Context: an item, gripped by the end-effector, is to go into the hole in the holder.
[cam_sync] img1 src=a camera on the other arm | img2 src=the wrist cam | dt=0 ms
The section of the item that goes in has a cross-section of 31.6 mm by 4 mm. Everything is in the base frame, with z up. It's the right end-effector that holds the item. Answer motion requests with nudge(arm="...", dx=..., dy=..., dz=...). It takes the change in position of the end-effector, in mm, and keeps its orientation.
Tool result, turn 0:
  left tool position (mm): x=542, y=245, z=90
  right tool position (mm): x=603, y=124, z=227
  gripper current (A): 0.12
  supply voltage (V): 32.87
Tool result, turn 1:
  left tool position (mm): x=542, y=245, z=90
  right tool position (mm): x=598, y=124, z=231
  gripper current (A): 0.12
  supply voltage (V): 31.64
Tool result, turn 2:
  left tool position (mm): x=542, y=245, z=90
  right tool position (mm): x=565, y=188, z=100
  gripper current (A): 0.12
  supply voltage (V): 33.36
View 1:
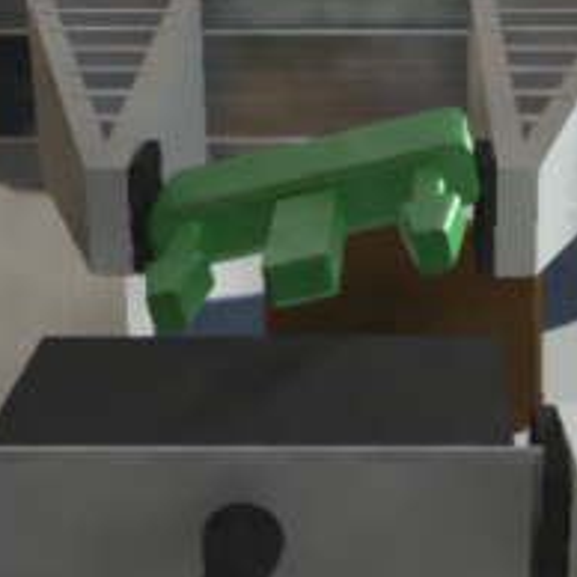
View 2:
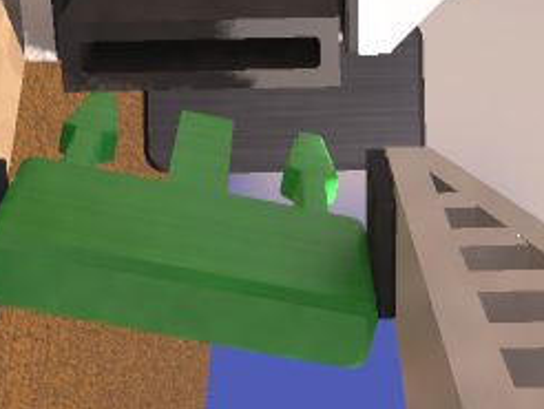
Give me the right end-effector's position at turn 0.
x=603, y=124, z=227
